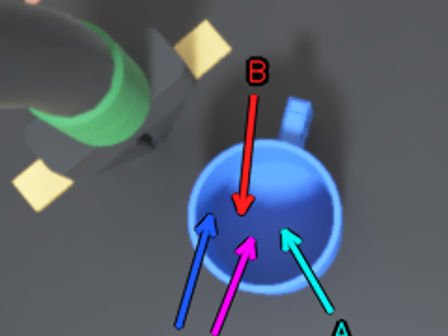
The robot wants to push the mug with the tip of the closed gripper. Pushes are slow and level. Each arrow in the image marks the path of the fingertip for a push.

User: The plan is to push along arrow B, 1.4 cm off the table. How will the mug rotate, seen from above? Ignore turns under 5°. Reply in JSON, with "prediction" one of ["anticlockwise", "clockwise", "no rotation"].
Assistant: {"prediction": "anticlockwise"}
